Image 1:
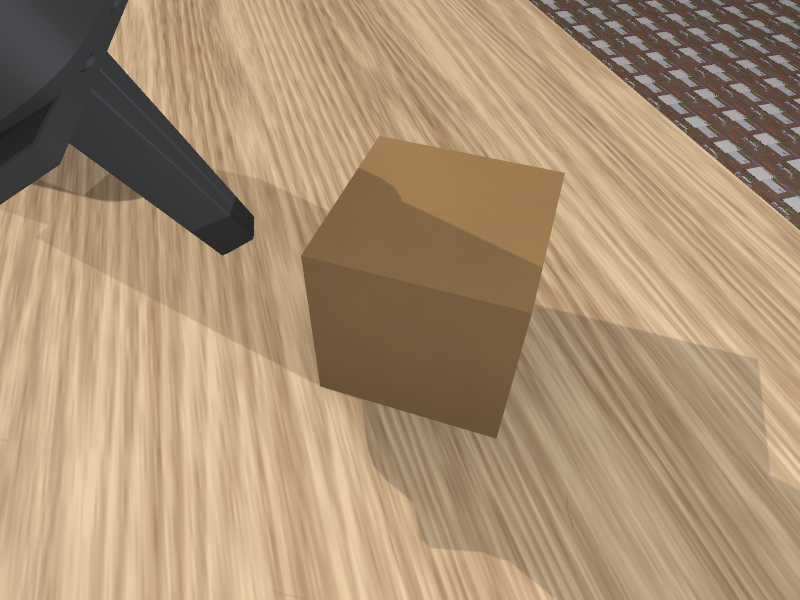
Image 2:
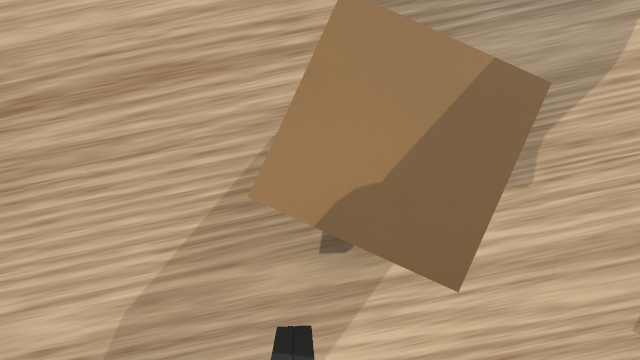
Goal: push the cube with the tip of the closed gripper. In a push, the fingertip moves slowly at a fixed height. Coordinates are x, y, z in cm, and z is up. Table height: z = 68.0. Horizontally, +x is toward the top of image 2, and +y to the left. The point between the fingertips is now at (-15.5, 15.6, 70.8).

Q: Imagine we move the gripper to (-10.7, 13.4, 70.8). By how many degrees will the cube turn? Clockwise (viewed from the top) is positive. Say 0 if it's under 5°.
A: 0

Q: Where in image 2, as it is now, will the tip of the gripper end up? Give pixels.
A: (359, 193)

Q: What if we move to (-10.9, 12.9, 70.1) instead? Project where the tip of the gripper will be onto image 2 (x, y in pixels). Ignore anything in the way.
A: (371, 199)

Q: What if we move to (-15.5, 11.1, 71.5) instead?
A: (433, 344)
